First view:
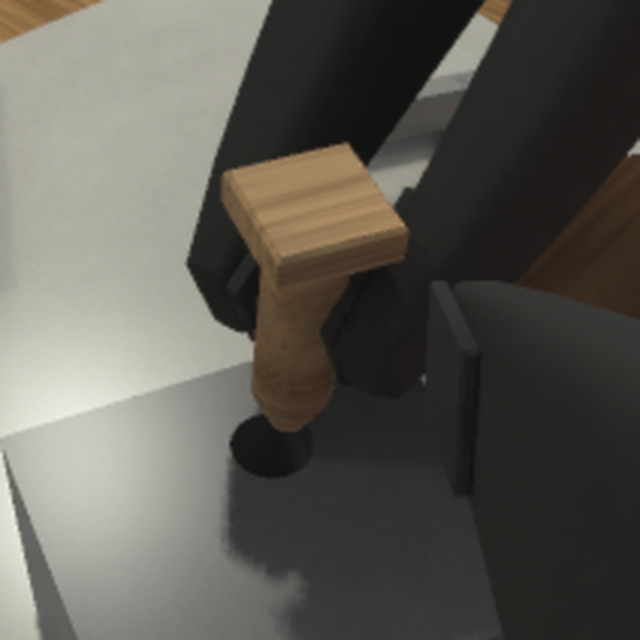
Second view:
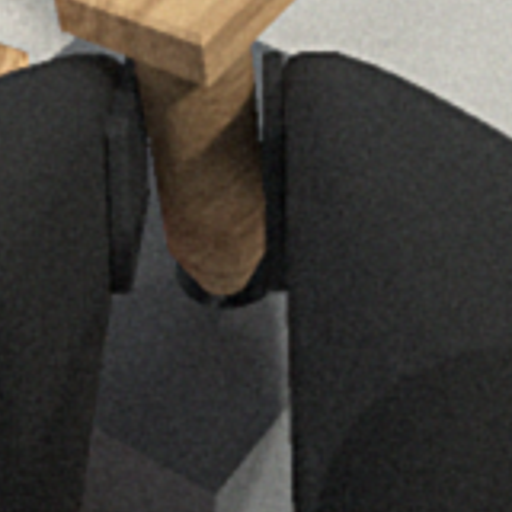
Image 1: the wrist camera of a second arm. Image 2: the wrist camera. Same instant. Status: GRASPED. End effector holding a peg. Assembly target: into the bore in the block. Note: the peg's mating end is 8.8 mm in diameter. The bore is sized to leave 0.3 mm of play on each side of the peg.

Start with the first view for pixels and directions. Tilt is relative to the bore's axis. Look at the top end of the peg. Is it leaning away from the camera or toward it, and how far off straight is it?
Toward the camera, 2.5 degrees
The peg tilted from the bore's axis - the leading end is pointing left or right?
left
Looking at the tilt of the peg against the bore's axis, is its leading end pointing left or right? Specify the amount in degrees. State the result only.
left, 3.3°
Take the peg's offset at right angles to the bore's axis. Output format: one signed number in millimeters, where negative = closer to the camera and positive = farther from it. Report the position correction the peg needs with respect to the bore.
-2
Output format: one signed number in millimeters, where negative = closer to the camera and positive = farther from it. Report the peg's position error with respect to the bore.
2
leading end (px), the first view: (287, 417)
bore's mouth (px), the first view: (272, 444)
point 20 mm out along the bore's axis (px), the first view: (274, 316)
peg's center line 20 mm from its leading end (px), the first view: (303, 292)
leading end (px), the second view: (224, 276)
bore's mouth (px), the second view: (227, 268)
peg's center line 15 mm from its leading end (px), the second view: (206, 146)
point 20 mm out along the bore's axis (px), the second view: (221, 94)
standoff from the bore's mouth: 0.2 cm
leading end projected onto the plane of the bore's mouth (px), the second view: (224, 292)
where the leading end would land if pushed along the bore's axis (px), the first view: (287, 429)
